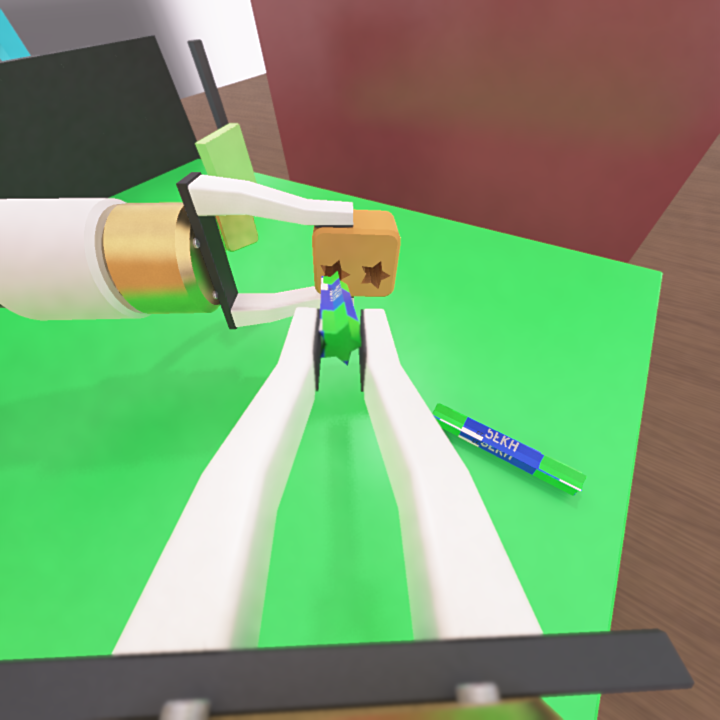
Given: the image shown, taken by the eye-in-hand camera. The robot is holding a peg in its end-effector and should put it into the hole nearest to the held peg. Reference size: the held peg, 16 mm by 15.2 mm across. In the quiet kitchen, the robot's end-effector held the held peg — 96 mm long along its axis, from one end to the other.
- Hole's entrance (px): [334, 274]
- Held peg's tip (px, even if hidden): [333, 284]
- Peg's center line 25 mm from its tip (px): [334, 293]
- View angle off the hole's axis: 29°
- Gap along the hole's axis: 11.6 mm
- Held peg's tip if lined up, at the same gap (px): [333, 283]
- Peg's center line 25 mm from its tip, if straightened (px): [332, 308]

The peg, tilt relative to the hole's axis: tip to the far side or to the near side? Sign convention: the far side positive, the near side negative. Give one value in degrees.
19

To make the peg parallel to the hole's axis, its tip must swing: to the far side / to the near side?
Near side

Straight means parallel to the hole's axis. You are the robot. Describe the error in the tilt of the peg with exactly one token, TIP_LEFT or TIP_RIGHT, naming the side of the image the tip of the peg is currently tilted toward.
TIP_LEFT

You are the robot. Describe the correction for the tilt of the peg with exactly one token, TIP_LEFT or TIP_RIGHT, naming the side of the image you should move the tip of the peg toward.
TIP_RIGHT

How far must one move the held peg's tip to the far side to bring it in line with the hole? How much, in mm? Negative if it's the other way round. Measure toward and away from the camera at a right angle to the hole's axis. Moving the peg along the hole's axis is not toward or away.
-0.3
